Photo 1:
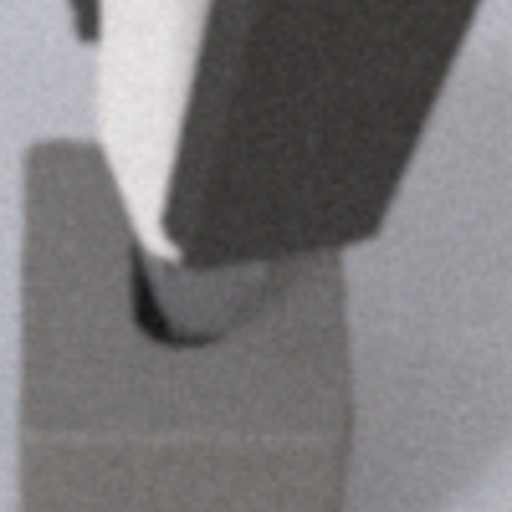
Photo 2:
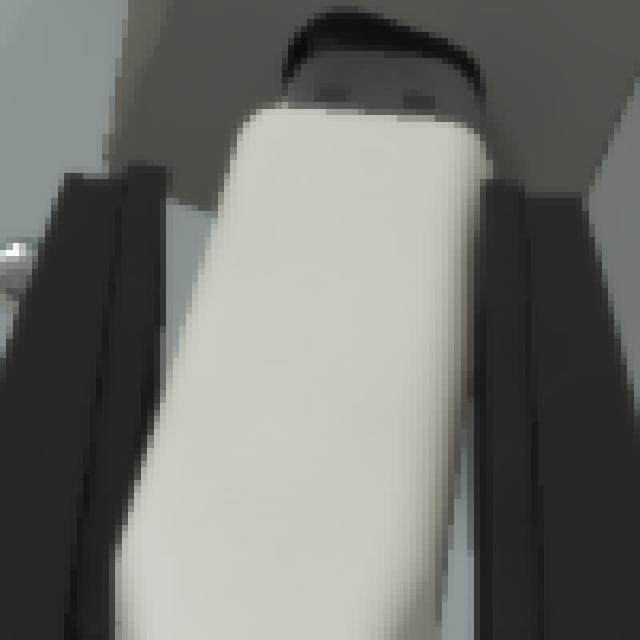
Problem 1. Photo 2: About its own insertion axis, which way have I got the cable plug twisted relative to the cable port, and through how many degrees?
Counterclockwise, through 18 degrees.

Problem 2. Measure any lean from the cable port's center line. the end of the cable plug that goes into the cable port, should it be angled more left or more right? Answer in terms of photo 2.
left

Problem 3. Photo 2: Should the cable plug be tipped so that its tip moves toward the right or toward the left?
Its tip should move toward the left.

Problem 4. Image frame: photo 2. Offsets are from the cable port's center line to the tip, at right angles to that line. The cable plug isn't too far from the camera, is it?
Yes, it is.

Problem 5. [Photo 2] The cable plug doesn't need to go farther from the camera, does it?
No, it doesn't.

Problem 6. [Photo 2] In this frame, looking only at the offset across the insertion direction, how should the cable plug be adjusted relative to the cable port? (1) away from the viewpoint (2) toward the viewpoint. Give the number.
2

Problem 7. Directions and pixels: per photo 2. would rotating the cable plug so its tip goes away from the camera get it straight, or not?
no
